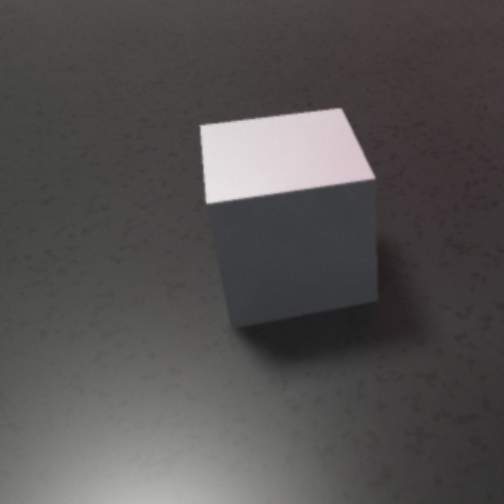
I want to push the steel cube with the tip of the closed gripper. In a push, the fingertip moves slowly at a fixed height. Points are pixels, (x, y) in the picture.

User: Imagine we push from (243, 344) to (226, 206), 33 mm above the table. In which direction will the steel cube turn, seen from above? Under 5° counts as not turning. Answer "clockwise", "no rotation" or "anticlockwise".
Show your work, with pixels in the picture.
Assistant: In the picture, it goes mostly up.
The center of mass is at (288, 213). Projected to the push's height, it's at (284, 170).
The push's line passes left of the center of mass.
Pushing up, left of the center of mass, turns it clockwise.
Answer: clockwise
